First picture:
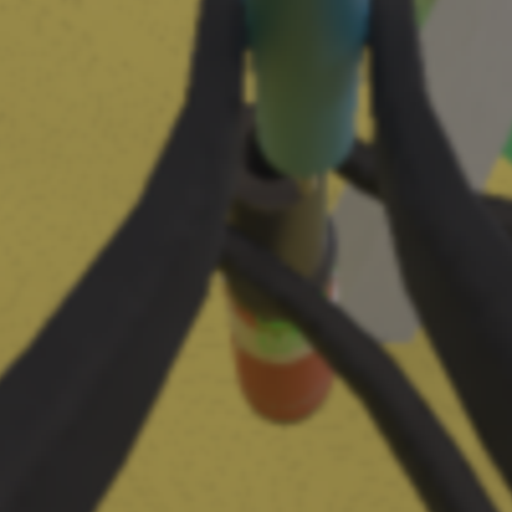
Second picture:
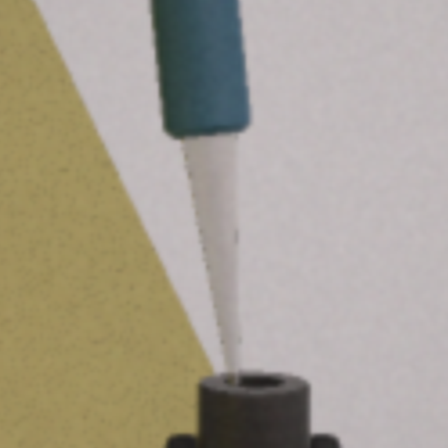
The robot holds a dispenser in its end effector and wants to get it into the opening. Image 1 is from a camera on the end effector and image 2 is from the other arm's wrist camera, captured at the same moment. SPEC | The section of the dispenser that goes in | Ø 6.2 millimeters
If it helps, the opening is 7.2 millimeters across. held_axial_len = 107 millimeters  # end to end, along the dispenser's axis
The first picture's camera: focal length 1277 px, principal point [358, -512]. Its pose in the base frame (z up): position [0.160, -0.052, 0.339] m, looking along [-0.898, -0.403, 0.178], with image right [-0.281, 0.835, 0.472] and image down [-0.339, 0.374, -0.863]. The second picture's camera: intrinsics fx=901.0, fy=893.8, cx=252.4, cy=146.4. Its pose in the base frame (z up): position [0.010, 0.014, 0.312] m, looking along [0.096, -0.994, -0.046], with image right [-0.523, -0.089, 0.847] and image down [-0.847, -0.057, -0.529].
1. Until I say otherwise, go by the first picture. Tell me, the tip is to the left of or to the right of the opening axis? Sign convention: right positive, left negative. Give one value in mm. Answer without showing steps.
4
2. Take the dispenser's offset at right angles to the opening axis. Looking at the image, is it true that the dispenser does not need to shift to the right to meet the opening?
Yes
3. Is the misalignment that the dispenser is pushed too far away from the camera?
No
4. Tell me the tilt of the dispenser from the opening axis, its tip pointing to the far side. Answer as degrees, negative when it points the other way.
8
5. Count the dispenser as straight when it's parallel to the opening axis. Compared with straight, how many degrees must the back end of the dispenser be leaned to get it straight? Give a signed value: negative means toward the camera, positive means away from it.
+8°
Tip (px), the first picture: [306, 190]
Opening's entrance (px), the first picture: [271, 150]
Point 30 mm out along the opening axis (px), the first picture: [263, 35]
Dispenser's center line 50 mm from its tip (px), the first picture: [306, 60]
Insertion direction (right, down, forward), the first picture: [-0.02, 0.75, 0.66]
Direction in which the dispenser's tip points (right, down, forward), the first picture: [-0.03, 0.65, 0.76]
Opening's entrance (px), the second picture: [254, 381]
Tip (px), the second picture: [234, 383]
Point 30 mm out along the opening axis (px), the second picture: [257, 130]
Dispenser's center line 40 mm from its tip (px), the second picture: [197, 27]
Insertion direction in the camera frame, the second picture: [-0.01, 1.00, -0.06]
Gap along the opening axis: 1 mm
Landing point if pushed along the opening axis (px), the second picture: [234, 393]
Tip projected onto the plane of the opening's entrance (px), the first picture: [306, 194]
